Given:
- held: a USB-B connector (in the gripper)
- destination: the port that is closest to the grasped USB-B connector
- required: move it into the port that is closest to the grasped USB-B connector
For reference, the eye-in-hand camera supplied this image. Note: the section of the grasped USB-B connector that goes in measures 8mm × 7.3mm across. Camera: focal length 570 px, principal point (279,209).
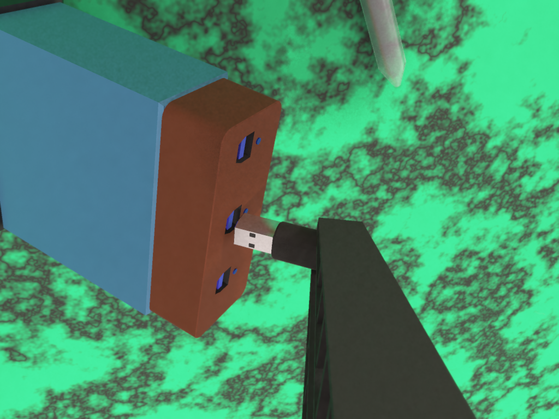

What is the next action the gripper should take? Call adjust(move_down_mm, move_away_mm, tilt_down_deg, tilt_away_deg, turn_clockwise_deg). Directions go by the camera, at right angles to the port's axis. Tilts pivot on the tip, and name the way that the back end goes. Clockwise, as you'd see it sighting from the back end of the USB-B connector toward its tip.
adjust(-1.6, -1.2, 12, -4, -4)

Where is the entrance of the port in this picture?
(233,220)

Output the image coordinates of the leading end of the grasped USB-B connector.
(238,229)

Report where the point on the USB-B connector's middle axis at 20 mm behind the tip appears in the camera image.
(303,246)

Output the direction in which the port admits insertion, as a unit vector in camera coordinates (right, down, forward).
[-0.85, -0.42, 0.32]

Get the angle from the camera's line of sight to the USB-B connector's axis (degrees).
73°

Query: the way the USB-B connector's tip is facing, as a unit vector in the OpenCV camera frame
[-0.94, -0.23, 0.24]

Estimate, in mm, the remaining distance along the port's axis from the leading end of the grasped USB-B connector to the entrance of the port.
2.3 mm

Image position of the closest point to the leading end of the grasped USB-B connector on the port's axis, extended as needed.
(239,224)

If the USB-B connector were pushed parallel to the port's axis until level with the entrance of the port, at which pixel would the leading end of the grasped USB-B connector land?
(231,226)

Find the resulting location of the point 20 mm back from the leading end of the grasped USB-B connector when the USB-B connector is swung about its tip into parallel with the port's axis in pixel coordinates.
(296,260)
